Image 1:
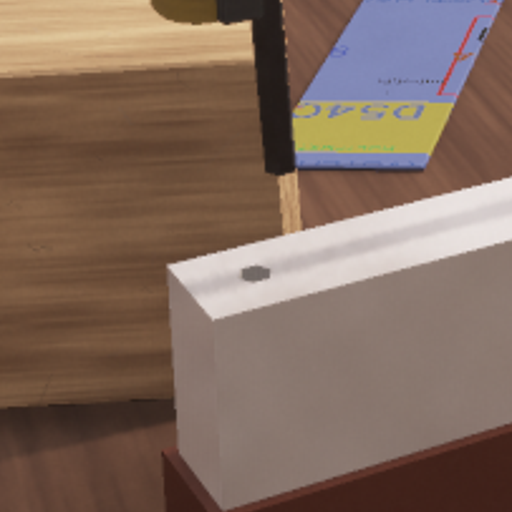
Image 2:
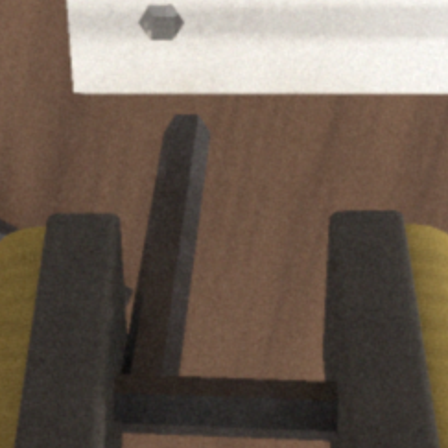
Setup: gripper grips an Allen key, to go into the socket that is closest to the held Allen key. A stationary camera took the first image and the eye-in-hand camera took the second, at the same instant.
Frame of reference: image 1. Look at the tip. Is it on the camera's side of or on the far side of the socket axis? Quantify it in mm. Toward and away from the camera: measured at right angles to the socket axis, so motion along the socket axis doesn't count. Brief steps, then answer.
Image 1: tip at (281, 169), socket at (254, 273)
Image 2: tip at (187, 130), socket at (161, 22)
Let g be the gap along the axis, d the offset away from image 1's camera, and s the offset to the right in image 1
s ≈ 3.7 mm
In image 1 it looks 12.3 mm out along the axis: 0.86 g + 0.51 d = 12.3
In image 2 it looks 8.9 mm out along the axis: 0.47 g - 0.85 d + 0.23 s = 8.9
Solving: g = 15.0 mm, d = -1.2 mm
Final answer: 1.2 mm to the camera's side
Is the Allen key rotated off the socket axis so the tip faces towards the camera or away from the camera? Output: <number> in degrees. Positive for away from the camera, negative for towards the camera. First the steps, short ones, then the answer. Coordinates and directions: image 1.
Tip at (281, 169)
20 mm back along its center line: (266, 17)
If it were straight, that would be at (275, 18)
The difference has a component of 1.3 px away from the camera
At about 3.59 px/mm, that's 1.3 / 3.59 = 0.4 mm
Its back end leans asin(0.4 / 20) = 1° that way, so its tip points towards the camera
Final answer: -1
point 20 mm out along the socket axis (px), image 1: (248, 129)
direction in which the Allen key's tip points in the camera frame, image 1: [0.03, 0.90, 0.43]
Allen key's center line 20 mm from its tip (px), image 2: (167, 262)
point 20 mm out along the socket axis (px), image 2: (148, 137)
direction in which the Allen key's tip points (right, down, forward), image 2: [0.08, -0.61, 0.79]
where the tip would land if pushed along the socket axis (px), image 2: (193, 46)
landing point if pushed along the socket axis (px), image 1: (285, 277)
